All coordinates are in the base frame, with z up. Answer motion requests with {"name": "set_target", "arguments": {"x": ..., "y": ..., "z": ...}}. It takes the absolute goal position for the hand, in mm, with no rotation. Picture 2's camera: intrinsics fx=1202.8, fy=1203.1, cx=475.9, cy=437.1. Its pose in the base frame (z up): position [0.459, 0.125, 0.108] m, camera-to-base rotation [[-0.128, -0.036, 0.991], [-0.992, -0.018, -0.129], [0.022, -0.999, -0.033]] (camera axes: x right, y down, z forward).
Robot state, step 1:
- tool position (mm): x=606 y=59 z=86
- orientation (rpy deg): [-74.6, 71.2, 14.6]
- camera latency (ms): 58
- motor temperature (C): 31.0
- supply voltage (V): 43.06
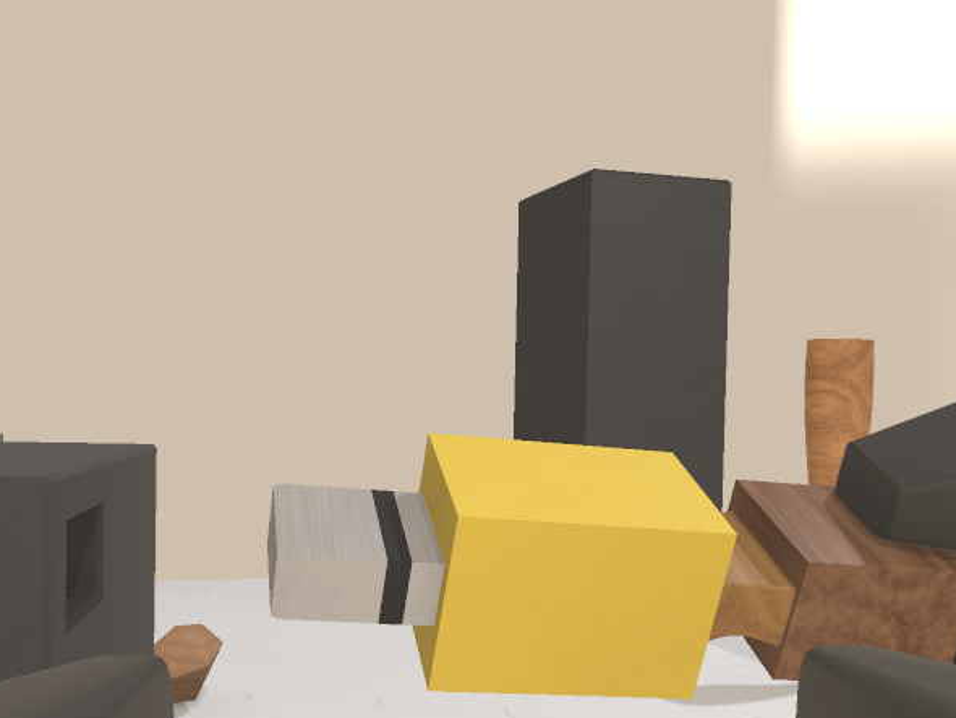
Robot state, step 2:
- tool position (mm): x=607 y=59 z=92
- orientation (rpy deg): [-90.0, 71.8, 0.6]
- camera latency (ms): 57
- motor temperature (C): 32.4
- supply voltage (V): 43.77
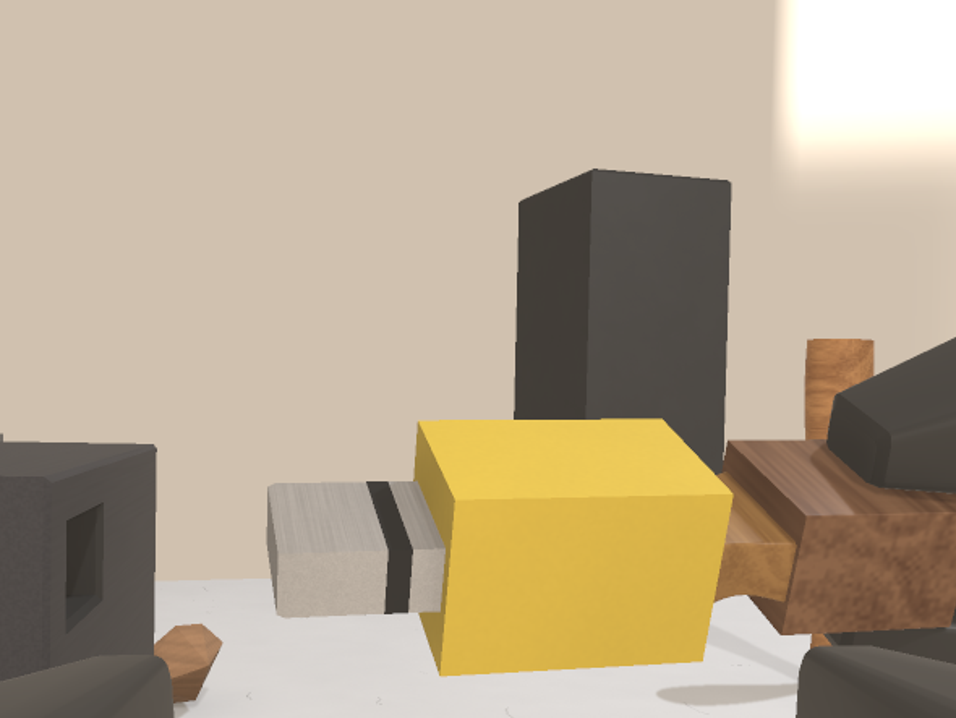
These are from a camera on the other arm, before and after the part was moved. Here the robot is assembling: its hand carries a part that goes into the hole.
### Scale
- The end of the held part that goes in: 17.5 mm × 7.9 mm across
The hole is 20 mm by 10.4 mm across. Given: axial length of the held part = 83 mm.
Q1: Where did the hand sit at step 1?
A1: x=606 y=59 z=86
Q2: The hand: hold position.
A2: {"name": "set_target", "arguments": {"x": 607, "y": 59, "z": 92}}
